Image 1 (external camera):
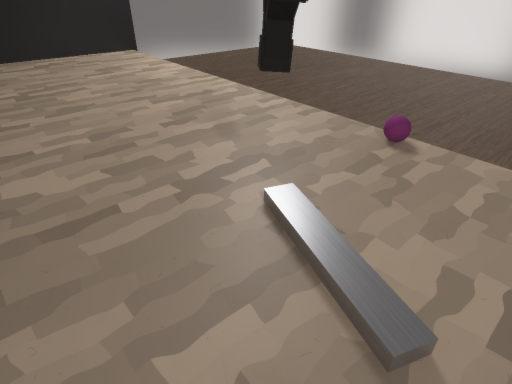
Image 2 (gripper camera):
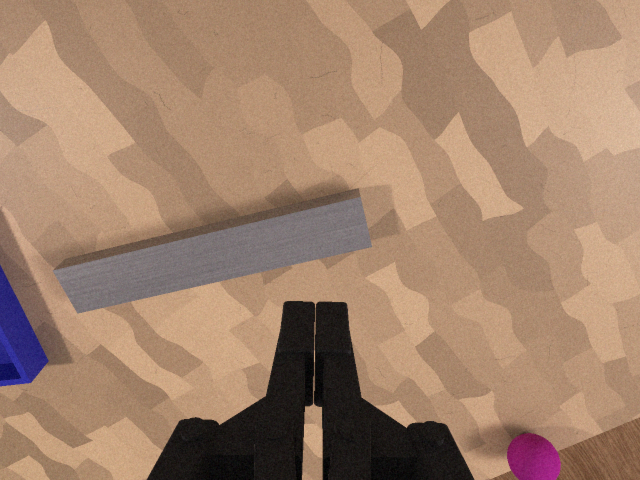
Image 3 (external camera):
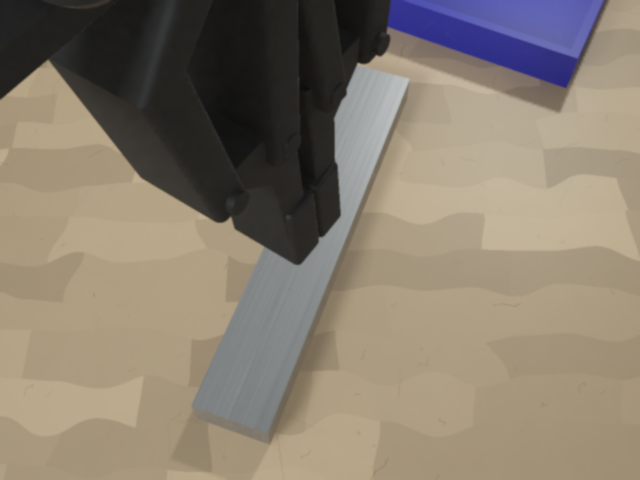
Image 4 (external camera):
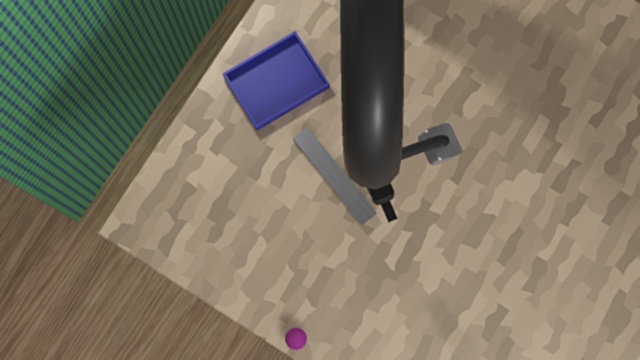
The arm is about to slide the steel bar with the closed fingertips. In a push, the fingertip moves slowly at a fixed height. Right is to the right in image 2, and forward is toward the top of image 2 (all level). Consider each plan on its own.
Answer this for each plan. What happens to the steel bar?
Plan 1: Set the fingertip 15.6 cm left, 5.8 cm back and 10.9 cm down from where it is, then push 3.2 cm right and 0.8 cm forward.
It slides along with almost no turn.
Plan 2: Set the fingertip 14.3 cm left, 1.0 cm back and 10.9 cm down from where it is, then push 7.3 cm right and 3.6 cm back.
It slides, and turns counterclockwise by about 25° (seen from above).
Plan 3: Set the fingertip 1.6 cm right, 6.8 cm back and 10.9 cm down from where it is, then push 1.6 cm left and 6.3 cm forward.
It slides, and turns counterclockwise by about 20° (seen from above).
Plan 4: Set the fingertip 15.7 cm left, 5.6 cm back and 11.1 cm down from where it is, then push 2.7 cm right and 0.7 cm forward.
It slides along with almost no turn.
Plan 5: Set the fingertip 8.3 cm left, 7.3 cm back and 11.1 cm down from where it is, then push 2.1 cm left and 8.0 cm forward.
It slides, and turns clockwise by about 45° (seen from above).
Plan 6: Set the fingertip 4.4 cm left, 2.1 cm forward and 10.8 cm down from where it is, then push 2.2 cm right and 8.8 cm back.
It slides, and turns clockwise by about 40° (seen from above).
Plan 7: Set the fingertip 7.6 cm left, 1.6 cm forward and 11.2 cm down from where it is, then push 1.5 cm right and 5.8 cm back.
It slides, and turns counterclockwise by about 20° (seen from above).
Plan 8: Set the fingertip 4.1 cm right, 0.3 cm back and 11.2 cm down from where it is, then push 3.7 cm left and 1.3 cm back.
It slides along with almost no turn.
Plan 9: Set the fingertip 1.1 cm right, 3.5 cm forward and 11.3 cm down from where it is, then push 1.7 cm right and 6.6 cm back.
It slides, and turns clockwise by about 20° (seen from above).
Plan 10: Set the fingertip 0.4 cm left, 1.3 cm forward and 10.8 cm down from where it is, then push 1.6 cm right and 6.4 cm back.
It slides, and turns clockwise by about 30° (seen from above).
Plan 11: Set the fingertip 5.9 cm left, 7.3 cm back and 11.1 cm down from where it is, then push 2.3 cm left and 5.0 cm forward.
It slides, and turns clockwise by about 25° (seen from above).
